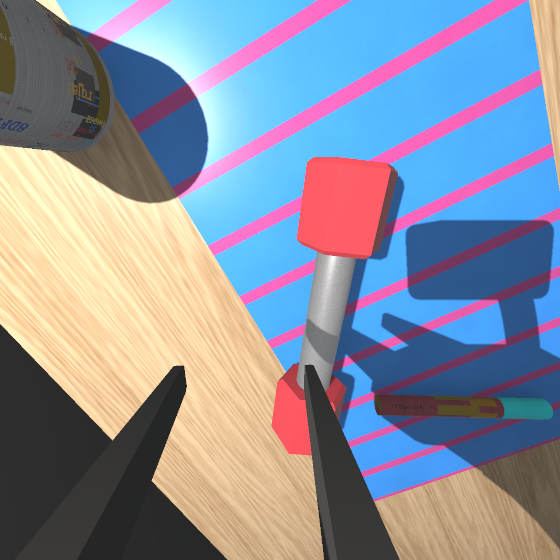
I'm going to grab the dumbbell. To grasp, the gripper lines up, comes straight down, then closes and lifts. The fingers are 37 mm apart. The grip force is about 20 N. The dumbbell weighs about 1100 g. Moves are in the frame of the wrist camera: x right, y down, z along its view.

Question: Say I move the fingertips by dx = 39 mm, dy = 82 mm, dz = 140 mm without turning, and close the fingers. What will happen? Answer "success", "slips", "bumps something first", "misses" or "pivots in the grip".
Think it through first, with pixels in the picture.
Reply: Open fingertips: [291, 419] and [337, 418]
Their height above the table: 15 mm
Way in: a finger hits the dumbbell at [290, 453].
Answer: bumps something first

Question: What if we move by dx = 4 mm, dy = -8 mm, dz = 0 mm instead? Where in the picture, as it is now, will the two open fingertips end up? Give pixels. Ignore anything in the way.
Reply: [198, 351] and [316, 350]

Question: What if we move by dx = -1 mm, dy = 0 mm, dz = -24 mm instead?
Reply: [144, 411] and [306, 410]
